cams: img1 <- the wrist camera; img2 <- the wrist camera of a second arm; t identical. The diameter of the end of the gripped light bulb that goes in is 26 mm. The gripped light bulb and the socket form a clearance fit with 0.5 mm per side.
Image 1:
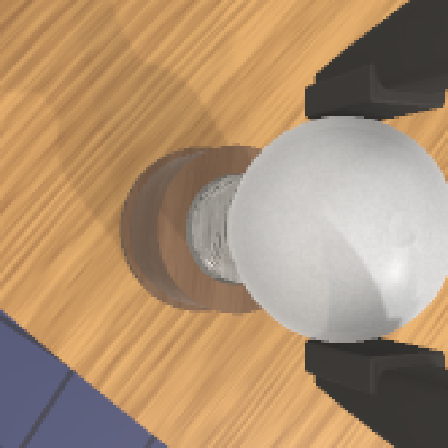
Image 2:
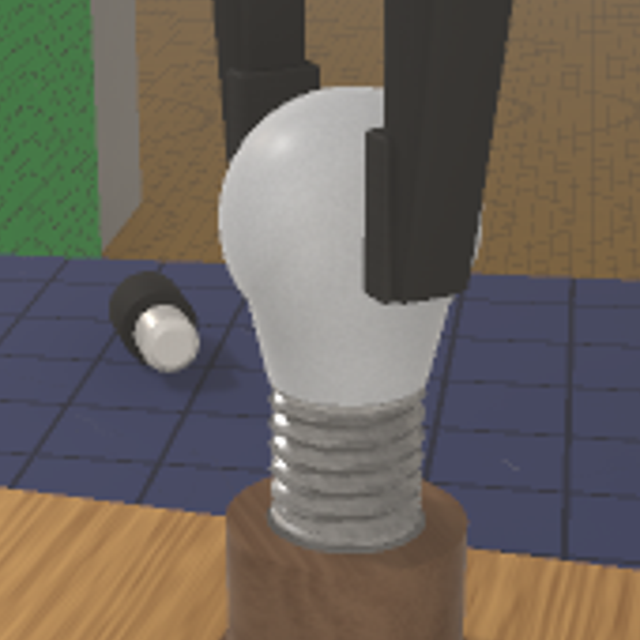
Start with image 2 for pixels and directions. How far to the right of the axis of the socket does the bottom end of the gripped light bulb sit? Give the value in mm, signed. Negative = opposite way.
0.0

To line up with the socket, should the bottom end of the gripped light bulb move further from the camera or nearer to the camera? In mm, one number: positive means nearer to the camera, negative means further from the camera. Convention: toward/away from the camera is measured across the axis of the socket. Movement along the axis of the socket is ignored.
0.0
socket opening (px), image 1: [239, 229]
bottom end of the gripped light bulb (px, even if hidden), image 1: [239, 229]
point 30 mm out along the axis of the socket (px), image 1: [291, 229]
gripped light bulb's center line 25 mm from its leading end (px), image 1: [281, 229]
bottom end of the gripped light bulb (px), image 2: [345, 516]
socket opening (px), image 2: [345, 516]
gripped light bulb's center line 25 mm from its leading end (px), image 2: [347, 380]
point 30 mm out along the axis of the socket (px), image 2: [347, 353]
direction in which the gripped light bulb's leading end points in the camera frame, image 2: [0.05, 0.93, 0.37]
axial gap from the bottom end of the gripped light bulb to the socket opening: 0.2 mm
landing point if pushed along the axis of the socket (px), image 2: [345, 517]
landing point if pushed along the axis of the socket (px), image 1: [239, 229]
